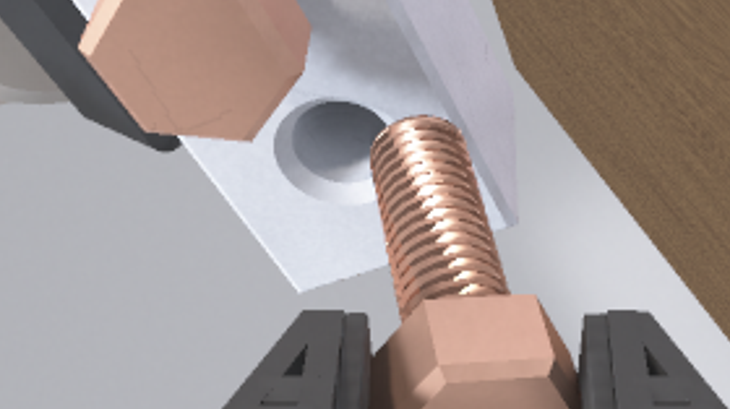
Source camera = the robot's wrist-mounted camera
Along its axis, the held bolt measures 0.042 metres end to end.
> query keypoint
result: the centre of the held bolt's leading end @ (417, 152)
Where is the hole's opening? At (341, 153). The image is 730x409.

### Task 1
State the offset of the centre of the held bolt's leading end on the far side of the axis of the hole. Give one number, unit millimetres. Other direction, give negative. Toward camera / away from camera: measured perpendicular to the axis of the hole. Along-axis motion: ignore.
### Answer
-6.0

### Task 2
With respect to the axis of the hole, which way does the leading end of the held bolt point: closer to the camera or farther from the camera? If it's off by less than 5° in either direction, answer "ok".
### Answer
ok

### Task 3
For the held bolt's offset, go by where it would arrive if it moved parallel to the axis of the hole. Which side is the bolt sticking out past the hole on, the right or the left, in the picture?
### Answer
right

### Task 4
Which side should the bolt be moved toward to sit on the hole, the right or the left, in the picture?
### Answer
left

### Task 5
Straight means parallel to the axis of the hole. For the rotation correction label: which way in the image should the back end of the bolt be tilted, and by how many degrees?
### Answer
Left, 11°

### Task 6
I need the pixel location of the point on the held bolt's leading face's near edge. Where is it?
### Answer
(422, 113)

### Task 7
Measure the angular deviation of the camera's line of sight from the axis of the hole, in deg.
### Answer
39

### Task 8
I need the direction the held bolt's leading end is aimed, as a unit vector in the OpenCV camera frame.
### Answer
[-0.20, -0.76, 0.62]

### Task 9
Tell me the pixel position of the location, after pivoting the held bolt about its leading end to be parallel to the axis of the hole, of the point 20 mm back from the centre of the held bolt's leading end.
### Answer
(411, 270)

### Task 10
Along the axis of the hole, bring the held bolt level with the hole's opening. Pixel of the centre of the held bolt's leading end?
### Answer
(419, 123)
